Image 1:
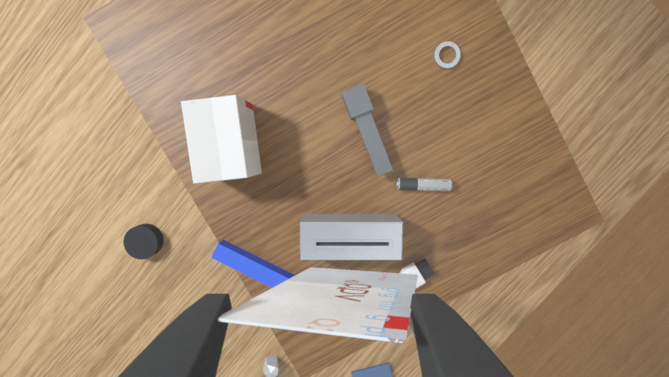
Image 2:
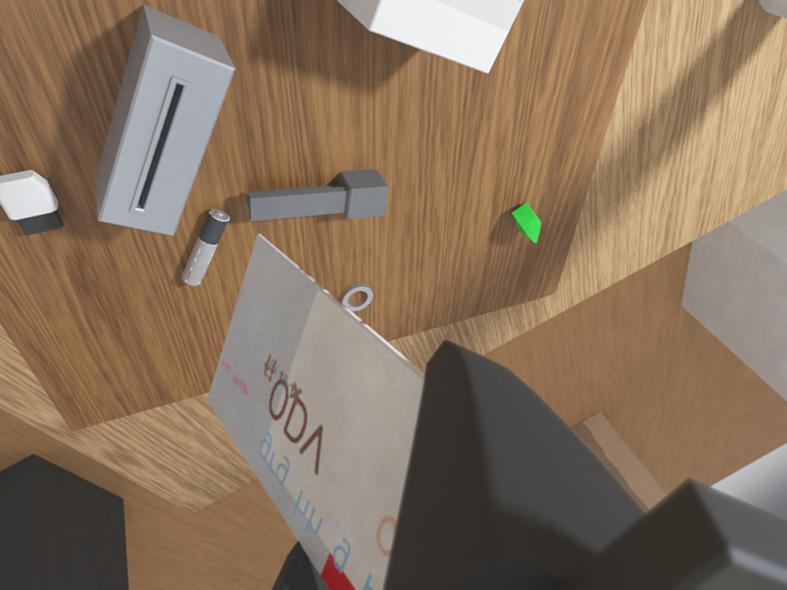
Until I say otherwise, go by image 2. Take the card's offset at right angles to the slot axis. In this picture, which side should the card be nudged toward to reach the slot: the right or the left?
It should be nudged toward the left.
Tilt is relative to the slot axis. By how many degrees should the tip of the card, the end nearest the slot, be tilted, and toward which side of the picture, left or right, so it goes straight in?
14° to the right
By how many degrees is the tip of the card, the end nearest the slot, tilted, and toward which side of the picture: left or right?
14° to the left
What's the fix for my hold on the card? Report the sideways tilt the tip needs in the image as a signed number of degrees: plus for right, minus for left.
14°
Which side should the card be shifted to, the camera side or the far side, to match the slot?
The camera side, 5.1 mm.
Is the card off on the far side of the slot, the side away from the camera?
Yes
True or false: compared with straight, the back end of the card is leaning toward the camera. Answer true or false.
true
